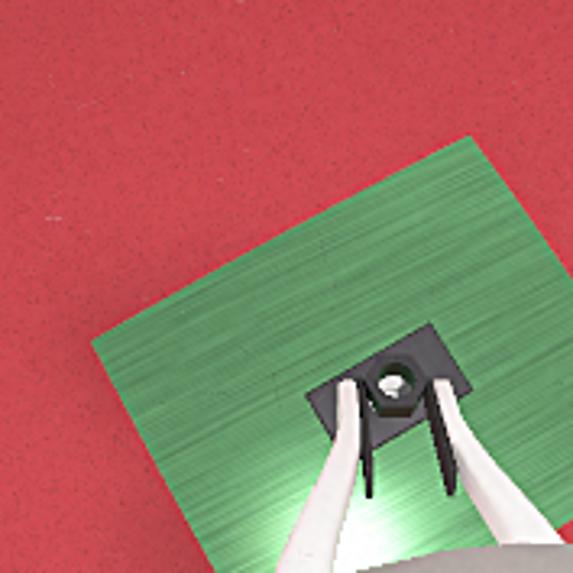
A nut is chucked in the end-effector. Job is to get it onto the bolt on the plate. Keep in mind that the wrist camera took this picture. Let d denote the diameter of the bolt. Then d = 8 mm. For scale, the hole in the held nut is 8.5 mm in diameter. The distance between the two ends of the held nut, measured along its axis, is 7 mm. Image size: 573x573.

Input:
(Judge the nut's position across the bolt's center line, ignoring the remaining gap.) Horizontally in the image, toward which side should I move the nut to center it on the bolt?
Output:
The right.

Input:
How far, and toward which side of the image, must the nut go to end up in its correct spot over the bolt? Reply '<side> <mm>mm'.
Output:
right 2mm

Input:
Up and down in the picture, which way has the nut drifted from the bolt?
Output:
Down

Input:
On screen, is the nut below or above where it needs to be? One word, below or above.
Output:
below
